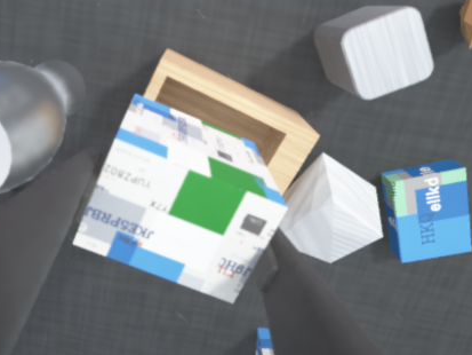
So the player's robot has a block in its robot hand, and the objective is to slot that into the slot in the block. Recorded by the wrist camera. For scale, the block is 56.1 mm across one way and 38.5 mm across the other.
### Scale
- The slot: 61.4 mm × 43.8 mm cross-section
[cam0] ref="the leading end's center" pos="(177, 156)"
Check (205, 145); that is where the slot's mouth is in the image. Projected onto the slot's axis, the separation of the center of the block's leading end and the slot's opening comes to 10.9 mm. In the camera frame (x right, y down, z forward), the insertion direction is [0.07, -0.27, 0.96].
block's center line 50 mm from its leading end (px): (177, 214)
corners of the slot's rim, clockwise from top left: (166, 75), (287, 133), (241, 210), (127, 156)
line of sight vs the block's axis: 22 degrees
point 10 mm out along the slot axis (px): (206, 153)
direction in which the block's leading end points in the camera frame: [0.03, -0.29, 0.96]
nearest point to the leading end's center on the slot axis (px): (206, 153)
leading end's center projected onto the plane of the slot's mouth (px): (178, 148)
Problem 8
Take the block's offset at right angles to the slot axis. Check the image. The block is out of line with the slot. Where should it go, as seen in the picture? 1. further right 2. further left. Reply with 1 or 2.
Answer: 1
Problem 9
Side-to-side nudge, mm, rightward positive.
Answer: 13 mm
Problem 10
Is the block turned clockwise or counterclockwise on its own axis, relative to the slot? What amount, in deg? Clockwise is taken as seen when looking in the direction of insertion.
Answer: counterclockwise, 3 degrees
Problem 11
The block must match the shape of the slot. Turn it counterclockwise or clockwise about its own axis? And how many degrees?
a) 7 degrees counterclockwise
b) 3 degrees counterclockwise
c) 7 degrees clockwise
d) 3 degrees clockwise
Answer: d
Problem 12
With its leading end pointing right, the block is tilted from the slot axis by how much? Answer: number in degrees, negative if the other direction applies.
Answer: -2
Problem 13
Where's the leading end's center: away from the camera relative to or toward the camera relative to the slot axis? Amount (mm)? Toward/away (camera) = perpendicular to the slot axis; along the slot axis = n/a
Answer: away, 1 mm
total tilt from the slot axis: 2 degrees
